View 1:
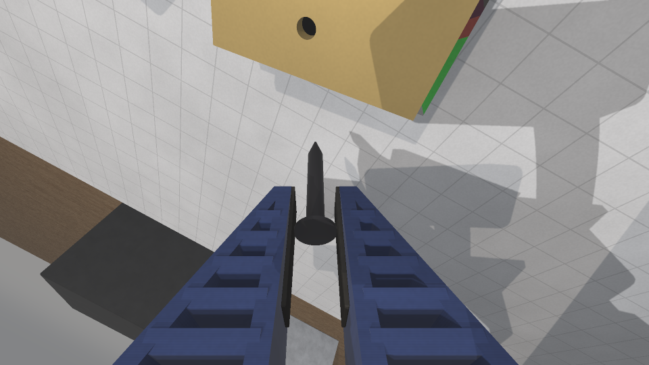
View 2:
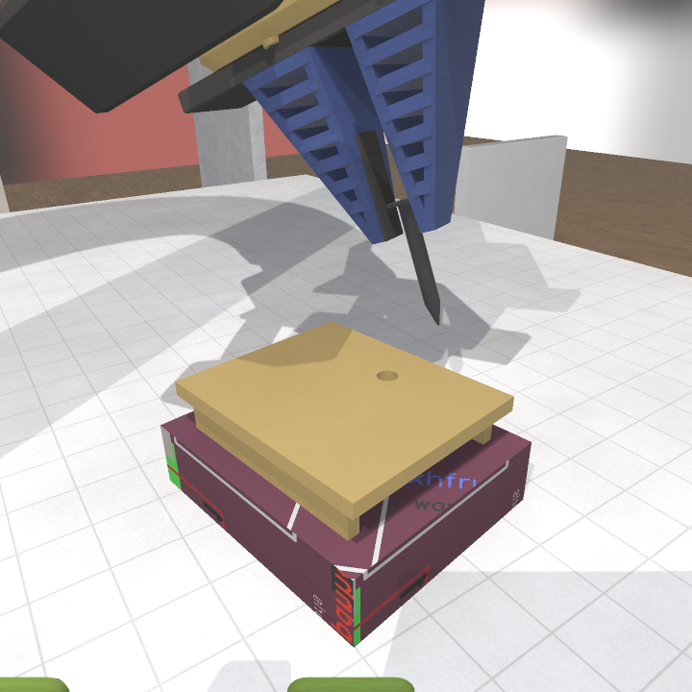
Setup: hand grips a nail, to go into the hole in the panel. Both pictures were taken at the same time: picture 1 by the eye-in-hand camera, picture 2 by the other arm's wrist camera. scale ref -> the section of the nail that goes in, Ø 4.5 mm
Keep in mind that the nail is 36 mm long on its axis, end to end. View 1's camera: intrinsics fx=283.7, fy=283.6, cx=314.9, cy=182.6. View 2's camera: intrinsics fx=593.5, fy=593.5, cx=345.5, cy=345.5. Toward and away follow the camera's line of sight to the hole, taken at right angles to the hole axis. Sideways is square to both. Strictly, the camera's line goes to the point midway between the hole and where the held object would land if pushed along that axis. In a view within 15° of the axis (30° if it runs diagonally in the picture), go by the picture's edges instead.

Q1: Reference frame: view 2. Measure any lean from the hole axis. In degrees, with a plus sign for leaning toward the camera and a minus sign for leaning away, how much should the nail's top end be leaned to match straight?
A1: +9°
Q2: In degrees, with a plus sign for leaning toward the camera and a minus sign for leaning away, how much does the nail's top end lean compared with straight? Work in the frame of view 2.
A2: -9°
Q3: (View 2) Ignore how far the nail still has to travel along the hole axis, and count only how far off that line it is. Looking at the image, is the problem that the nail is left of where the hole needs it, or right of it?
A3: It's right of it.
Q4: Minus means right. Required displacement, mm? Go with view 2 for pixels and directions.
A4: 12.5 mm
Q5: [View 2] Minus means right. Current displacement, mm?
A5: -12.5 mm
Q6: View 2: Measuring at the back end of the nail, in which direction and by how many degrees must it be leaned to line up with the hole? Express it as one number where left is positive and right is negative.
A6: -17°
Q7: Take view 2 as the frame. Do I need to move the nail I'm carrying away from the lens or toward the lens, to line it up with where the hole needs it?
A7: I need to move it toward the lens.
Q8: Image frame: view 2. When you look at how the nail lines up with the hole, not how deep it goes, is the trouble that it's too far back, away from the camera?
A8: Yes
